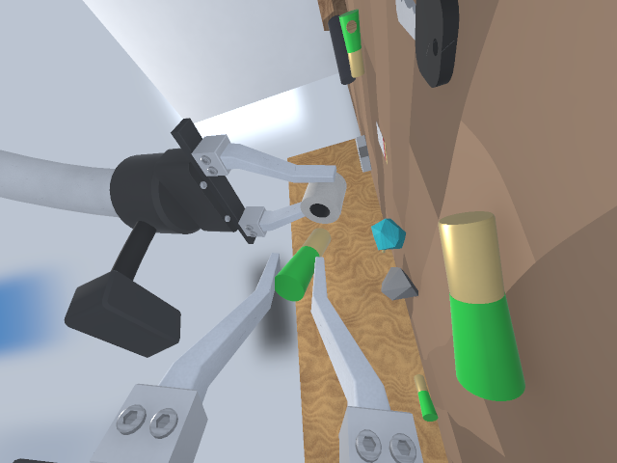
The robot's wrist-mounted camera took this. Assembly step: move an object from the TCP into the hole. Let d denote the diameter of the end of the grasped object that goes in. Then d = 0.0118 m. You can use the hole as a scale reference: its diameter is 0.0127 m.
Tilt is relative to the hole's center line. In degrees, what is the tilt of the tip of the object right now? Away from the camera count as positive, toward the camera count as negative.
+19°
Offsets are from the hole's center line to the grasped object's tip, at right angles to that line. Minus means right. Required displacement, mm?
5.4 mm
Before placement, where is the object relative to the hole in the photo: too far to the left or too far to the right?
It's too far to the right.
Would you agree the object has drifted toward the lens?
No
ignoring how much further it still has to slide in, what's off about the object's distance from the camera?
it's too far
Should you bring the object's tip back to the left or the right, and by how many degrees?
The left, 10°
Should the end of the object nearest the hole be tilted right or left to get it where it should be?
left
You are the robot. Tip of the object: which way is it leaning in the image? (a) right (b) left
a
